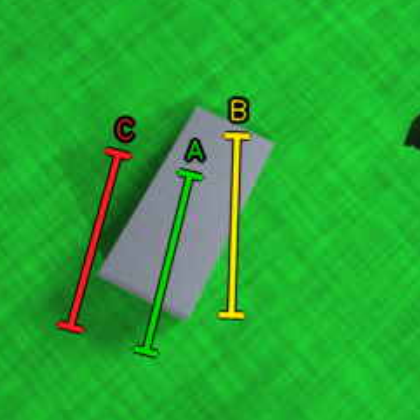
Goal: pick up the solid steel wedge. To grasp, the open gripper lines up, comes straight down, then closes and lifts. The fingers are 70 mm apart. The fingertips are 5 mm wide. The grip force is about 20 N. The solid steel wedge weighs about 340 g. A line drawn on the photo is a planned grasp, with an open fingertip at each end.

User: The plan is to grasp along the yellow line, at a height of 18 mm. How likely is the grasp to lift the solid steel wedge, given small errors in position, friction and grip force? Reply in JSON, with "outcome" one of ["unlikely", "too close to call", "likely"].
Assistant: {"outcome": "unlikely"}
